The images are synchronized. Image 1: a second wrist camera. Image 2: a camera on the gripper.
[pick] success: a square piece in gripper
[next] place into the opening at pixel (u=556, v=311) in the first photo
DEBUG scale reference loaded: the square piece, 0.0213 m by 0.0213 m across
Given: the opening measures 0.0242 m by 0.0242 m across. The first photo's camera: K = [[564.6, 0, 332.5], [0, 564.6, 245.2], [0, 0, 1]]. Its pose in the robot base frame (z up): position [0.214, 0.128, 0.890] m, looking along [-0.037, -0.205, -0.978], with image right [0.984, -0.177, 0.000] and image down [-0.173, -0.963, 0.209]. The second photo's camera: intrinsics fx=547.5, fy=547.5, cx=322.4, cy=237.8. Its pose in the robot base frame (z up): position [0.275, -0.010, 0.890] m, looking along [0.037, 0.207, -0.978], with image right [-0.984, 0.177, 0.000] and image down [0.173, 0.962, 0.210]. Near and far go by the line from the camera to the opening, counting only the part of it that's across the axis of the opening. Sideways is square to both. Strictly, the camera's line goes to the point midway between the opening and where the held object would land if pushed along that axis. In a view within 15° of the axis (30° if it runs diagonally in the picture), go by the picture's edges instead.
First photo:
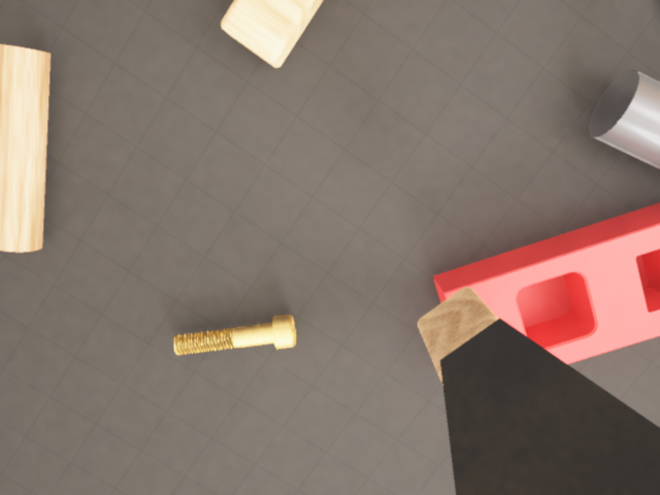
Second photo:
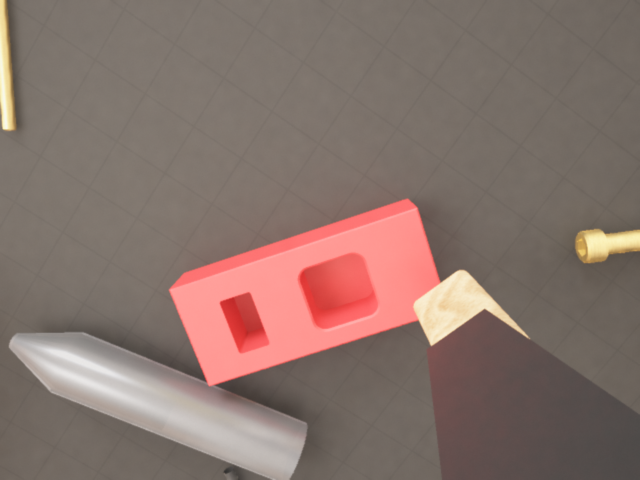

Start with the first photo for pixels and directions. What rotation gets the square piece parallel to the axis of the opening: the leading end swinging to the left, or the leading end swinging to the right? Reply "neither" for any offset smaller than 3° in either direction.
neither
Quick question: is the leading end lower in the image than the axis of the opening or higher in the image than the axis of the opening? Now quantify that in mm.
Higher, 0.5 mm
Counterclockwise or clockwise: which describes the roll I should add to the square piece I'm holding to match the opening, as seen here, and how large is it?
Clockwise, 19°.
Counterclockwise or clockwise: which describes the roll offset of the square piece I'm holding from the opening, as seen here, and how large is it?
Counterclockwise, 19°.
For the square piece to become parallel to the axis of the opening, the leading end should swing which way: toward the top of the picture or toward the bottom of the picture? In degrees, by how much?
0°
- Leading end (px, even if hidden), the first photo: x=459, y=327
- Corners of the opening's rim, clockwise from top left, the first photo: x=514, y=291, x=582, y=269, x=598, y=332, x=532, y=352
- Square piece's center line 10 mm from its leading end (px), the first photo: x=466, y=338
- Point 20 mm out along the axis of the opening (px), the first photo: x=581, y=332
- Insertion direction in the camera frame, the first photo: [0.00, -0.21, 0.98]
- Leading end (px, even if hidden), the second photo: x=454, y=309
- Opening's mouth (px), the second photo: x=339, y=292
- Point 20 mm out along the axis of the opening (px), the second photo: x=340, y=311
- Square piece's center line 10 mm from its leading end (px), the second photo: x=462, y=320
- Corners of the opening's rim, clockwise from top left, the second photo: x=296, y=272, x=360, y=251, x=381, y=312, x=318, y=332
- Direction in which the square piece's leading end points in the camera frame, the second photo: [0.00, -0.21, 0.98]
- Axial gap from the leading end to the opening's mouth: 16.5 mm
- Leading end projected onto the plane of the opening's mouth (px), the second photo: x=443, y=294
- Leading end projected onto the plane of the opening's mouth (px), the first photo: x=449, y=310
